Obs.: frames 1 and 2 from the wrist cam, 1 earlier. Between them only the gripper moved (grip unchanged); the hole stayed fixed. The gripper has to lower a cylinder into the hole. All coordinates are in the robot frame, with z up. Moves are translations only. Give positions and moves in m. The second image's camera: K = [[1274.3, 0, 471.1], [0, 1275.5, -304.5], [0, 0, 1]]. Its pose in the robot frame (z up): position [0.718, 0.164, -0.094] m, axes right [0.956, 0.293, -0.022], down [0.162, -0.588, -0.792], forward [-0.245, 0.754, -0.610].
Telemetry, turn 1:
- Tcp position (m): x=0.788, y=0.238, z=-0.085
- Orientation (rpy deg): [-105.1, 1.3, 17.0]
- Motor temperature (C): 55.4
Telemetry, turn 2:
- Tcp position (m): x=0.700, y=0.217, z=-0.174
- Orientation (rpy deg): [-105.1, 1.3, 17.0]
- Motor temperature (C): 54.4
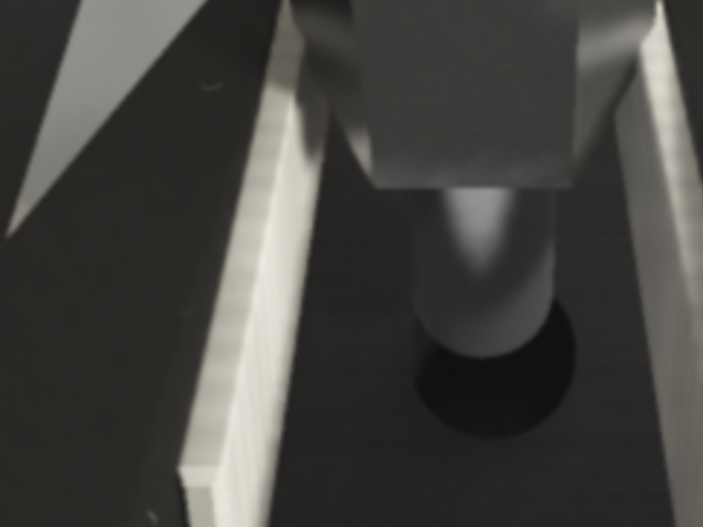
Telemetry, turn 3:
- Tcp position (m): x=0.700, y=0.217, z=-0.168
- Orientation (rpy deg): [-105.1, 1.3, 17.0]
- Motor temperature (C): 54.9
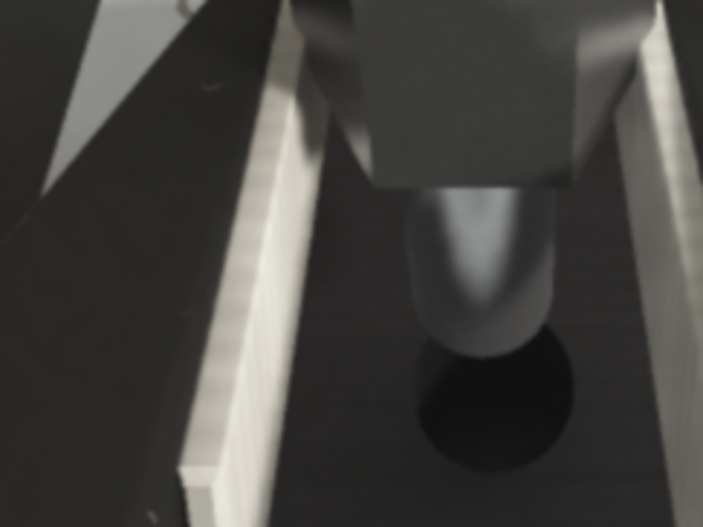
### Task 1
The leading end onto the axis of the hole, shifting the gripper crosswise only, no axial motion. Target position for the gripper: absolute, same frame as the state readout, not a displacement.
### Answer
x=0.701, y=0.216, z=-0.168

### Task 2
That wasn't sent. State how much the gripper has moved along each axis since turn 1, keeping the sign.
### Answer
x=-0.088, y=-0.021, z=-0.083

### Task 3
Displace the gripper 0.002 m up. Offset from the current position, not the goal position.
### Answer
x=0.000, y=0.000, z=0.002
